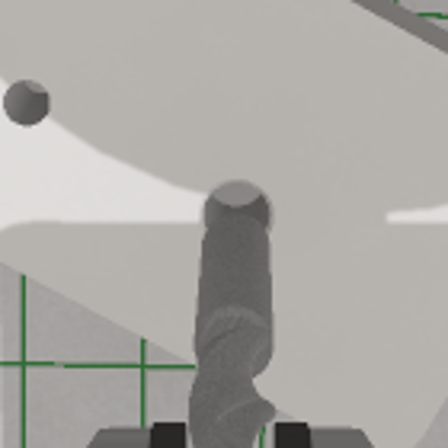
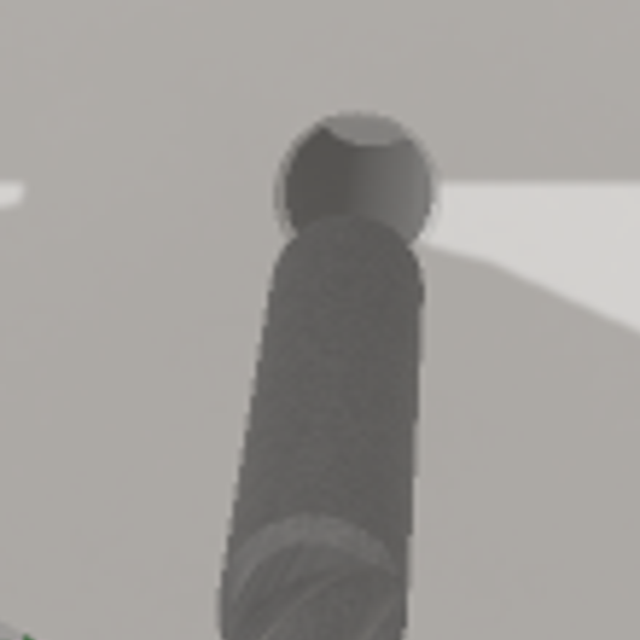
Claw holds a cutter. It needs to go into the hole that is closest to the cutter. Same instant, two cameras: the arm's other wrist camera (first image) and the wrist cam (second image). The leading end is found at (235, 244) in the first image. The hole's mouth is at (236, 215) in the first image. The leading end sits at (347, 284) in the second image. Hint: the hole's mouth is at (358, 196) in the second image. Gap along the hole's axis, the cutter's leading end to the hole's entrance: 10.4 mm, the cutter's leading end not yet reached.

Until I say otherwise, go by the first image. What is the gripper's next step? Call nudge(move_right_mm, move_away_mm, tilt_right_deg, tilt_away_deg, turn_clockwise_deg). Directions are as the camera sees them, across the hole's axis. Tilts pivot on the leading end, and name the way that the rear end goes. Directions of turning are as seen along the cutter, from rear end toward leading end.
nudge(0.0, 0.0, 0, 0, 0)
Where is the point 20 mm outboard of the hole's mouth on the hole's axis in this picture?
(236, 274)
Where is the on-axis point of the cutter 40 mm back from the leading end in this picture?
(232, 394)
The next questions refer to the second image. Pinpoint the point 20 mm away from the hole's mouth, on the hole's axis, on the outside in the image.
(334, 377)
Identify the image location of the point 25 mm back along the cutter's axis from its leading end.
(318, 558)
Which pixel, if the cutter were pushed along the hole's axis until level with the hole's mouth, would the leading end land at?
(358, 197)
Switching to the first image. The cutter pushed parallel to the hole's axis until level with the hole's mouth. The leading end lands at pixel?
(235, 215)
